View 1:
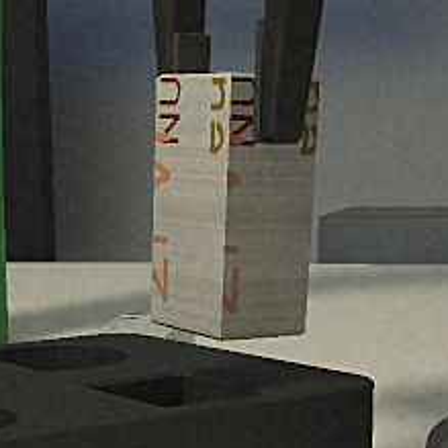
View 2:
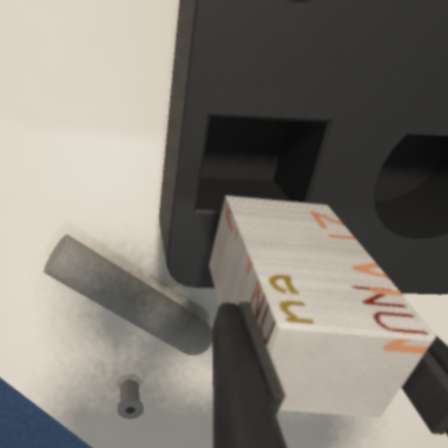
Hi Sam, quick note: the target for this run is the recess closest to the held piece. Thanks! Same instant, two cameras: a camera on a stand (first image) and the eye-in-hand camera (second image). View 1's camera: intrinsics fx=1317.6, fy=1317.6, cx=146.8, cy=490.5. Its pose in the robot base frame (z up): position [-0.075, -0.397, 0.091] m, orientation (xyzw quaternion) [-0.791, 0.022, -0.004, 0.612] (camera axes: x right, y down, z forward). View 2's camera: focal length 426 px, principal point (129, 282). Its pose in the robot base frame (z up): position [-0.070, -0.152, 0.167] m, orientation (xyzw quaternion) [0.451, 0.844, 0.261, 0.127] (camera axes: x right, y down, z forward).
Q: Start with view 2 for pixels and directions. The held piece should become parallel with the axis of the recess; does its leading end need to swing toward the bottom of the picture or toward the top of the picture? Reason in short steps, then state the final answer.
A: Leading end at (264, 235)
50 mm back along its center line: (319, 347)
If it were straight, that would be at (330, 342)
The difference has a component of 4.9 px toward the bottom of the picture
At about 3.67 px/mm, that's 4.9 / 3.67 = 1.3 mm
Its tail end leans asin(1.3 / 50) = 1° that way, so its leading end points toward the top of the picture
Answer: Down

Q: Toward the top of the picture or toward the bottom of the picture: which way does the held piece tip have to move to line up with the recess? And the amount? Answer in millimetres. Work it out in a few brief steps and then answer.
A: Leading end at (264, 235), recess at (259, 169)
Gap along the axis ≈ 12.1 mm
Pushed straight in, it lands at (254, 218)
Its miss has a component of 50.1 px toward the bottom of the picture
Scale that way ≈ 2.95 px/mm
Offset = 50.1 / 2.95 = 17.0 mm
Answer: 17.0 mm up

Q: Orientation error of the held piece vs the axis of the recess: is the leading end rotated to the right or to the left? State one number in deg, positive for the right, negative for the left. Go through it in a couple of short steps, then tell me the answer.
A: Leading end at (264, 235)
50 mm back along its center line: (319, 347)
If it were straight, that would be at (330, 342)
The difference has a component of 9.3 px to the left
At about 4.59 px/mm, that's 9.3 / 4.59 = 2.0 mm
Its tail end leans asin(2.0 / 50) = 2° that way, so its leading end points to the right
Answer: 2

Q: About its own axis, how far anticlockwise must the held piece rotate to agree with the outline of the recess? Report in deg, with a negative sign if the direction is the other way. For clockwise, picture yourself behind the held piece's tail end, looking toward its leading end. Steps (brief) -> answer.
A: Across its leading end, its midline runs from (219, 231) to (310, 239)
Matched to the recess, that would run from (218, 232) to (310, 237)
So it's rolled about 2° clockwise
Answer: 2
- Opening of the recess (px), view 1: (174, 387)
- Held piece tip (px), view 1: (226, 329)
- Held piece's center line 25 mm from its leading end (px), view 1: (230, 224)
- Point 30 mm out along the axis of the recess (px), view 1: (172, 259)
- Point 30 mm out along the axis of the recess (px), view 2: (291, 208)
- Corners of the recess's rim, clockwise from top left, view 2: (210, 117), (329, 123), (302, 214), (196, 210)
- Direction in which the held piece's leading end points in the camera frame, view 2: [0.02, -0.58, 0.82]
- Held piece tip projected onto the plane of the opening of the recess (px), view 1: (226, 378)
